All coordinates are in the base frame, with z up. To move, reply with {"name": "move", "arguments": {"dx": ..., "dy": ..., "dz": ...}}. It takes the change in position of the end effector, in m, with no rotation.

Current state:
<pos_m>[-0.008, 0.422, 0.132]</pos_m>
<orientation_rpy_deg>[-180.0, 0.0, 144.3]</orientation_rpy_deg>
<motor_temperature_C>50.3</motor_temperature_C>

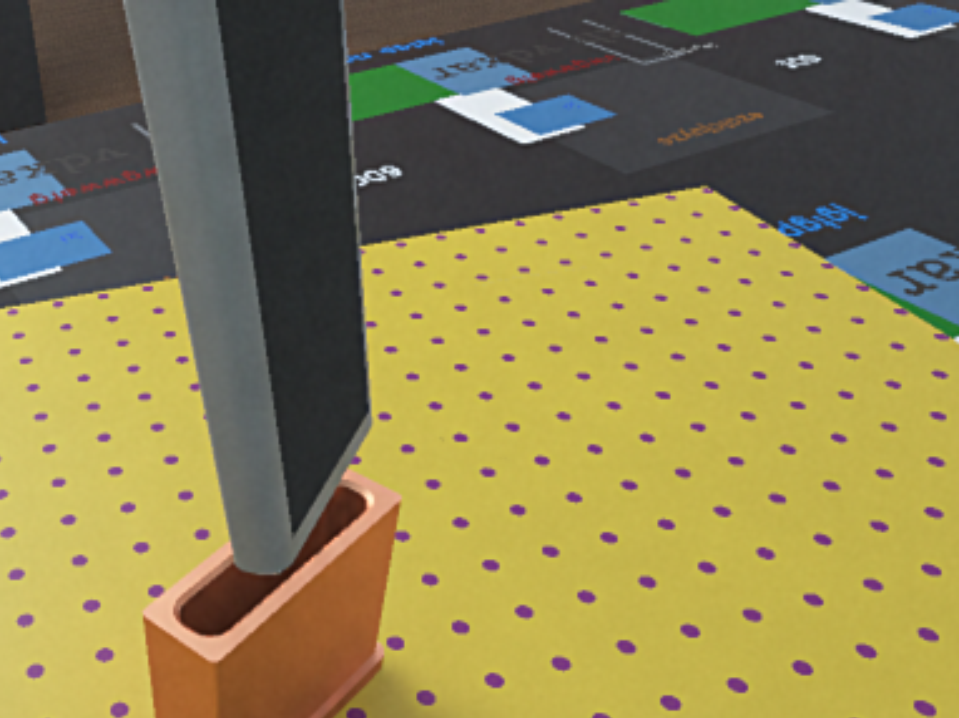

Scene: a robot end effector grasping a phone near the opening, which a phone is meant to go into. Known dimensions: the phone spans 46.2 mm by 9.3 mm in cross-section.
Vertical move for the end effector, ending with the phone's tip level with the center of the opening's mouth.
{"name": "move", "arguments": {"dx": 0.000, "dy": 0.000, "dz": -0.017}}
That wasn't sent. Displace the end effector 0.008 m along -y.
{"name": "move", "arguments": {"dx": 0.000, "dy": -0.008, "dz": 0.000}}
